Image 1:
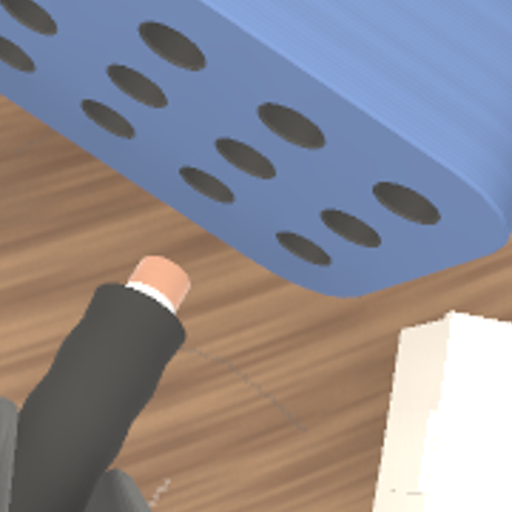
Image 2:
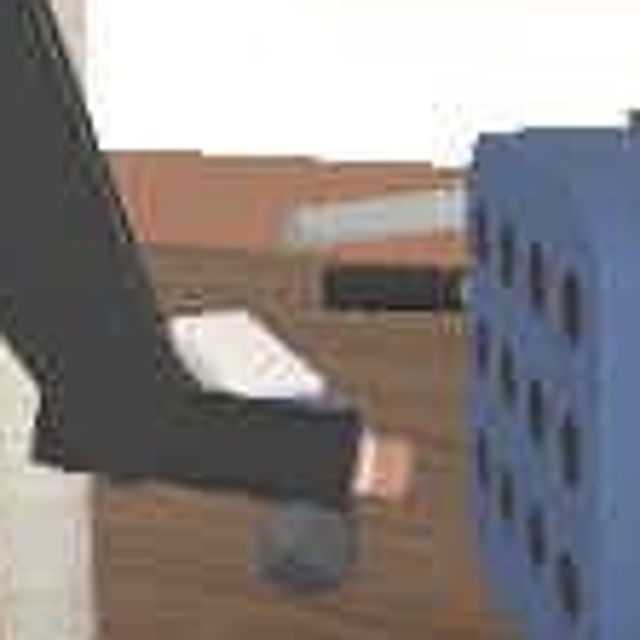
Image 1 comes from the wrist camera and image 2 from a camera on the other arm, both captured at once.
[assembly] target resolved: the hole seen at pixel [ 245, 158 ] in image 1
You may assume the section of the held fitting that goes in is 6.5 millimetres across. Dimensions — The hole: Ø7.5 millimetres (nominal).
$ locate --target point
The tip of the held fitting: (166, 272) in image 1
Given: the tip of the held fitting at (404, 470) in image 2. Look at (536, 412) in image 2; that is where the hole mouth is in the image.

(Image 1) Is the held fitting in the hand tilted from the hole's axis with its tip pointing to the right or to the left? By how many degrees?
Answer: 0°
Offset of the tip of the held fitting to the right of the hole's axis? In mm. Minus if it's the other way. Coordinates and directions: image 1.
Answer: -1
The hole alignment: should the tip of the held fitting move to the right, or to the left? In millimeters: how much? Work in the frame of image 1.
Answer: 1 mm right
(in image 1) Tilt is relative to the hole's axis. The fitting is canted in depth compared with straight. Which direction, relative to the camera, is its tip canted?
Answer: Away from the camera
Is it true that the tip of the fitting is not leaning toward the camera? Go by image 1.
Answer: Yes
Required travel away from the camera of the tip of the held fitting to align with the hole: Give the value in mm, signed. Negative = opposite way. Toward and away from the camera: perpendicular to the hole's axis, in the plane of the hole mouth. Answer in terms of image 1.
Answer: -6
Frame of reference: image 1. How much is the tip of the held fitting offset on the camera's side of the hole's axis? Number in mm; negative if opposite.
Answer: -6
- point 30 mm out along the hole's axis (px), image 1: (113, 378)
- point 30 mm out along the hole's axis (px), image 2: (271, 428)
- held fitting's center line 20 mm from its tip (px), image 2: (231, 443)
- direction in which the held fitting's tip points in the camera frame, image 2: [0.98, 0.15, 0.08]
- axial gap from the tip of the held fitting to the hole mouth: 15 mm
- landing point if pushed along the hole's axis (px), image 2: (535, 462)
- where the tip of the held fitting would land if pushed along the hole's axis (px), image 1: (228, 168)
